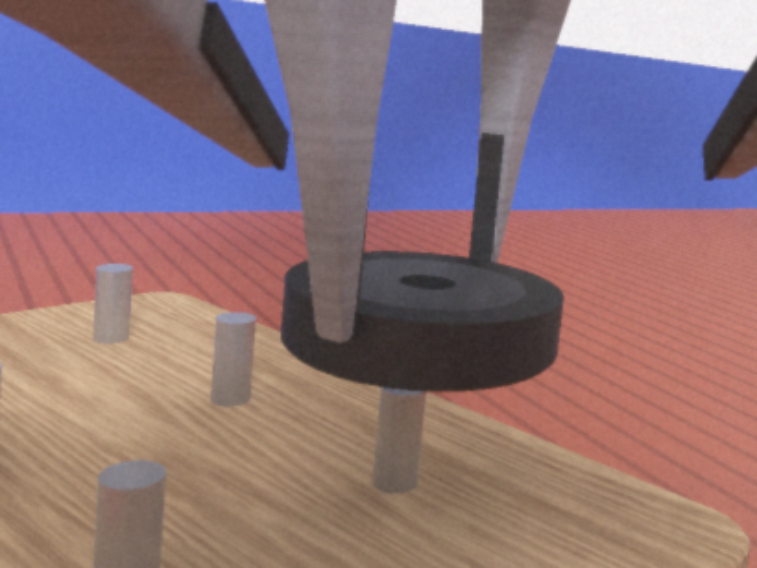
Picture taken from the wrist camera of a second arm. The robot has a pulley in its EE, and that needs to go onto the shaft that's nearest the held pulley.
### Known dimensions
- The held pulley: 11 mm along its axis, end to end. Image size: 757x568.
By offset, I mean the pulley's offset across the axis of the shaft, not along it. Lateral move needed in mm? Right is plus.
-3 mm
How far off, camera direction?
4 mm too close to the camera.
